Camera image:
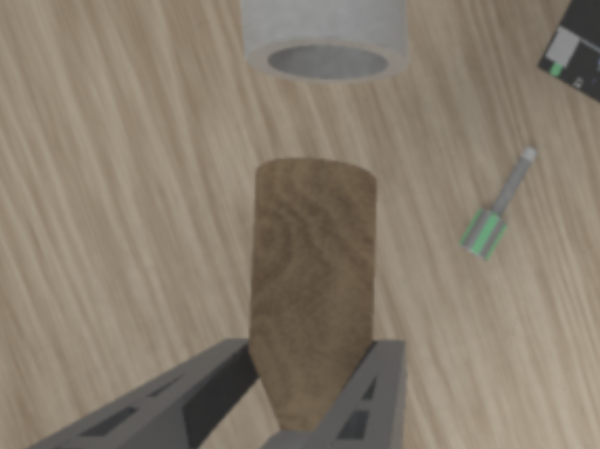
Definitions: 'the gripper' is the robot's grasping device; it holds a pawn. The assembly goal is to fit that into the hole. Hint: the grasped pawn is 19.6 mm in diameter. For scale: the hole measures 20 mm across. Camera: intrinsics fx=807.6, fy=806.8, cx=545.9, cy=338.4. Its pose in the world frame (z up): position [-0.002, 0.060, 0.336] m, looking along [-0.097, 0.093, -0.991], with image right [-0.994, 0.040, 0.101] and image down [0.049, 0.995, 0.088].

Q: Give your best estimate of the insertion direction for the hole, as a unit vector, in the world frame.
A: [0.00, -1.00, -0.04]
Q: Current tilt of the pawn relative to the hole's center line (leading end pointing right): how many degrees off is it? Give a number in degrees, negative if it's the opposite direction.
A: 5
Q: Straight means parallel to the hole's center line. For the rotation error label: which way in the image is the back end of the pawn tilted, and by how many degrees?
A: Left, 5°
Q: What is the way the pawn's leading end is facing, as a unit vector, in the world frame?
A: [-0.07, -0.98, -0.17]
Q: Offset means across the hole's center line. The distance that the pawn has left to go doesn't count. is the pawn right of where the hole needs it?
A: no
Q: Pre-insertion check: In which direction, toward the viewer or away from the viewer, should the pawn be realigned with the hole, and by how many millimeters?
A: Away from the viewer, 3.0 mm
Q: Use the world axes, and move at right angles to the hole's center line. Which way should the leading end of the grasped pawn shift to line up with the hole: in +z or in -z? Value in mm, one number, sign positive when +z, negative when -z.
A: -3.4
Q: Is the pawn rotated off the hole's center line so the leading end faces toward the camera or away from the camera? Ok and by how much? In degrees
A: Away, 7 degrees
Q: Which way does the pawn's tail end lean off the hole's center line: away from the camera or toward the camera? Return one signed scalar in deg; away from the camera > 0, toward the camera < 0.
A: -7
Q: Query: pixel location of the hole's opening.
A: [328, 63]
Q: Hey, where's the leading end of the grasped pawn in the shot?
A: [317, 174]
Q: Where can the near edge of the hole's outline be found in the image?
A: [328, 45]
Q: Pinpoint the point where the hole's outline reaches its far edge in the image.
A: [329, 79]
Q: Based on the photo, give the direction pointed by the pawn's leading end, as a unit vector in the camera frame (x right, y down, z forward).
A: [0.01, -1.00, 0.08]
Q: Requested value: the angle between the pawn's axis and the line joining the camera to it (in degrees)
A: 75 degrees
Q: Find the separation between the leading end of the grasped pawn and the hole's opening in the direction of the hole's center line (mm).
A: 19.2 mm
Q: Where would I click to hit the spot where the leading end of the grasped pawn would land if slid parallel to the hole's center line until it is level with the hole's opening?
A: [311, 57]
